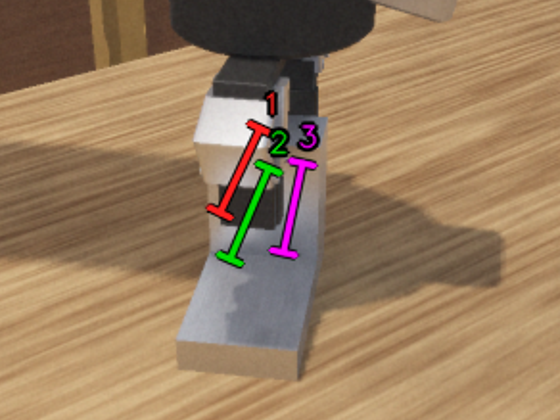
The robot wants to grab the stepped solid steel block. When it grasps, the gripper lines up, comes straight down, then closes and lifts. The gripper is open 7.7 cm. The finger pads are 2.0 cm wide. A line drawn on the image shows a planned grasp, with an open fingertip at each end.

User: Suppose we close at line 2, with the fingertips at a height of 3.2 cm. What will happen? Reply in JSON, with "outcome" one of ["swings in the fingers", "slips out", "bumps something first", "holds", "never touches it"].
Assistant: {"outcome": "holds"}
